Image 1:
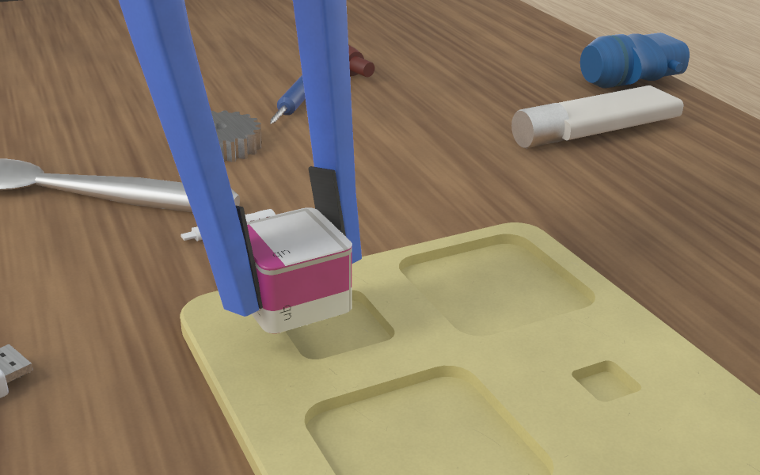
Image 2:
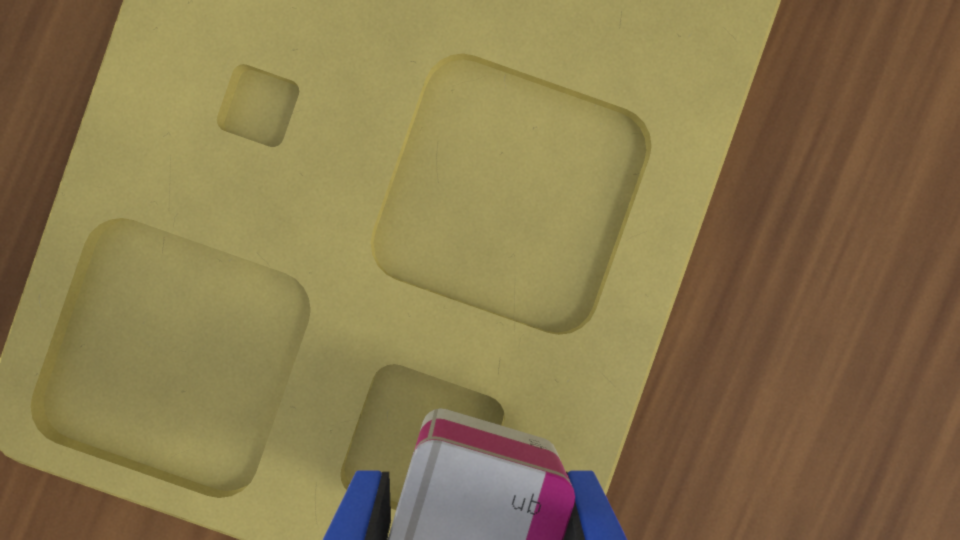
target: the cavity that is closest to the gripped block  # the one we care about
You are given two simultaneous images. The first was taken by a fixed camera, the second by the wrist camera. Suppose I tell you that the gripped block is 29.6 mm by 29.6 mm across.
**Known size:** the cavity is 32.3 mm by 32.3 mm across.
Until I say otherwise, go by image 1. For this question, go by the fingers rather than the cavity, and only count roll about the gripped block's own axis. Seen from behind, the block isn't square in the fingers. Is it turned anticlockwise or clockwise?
clockwise
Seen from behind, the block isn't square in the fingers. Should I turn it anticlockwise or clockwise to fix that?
anticlockwise
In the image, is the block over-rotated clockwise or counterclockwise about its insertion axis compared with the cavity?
counterclockwise
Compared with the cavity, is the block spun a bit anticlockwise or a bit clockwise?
anticlockwise
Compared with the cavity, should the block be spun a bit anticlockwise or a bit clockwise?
clockwise
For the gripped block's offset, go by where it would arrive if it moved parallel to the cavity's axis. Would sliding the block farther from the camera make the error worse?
No
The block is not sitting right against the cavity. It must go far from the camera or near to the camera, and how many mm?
Far from the camera, by 3.8 mm.
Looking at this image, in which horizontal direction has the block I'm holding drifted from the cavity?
To the left.
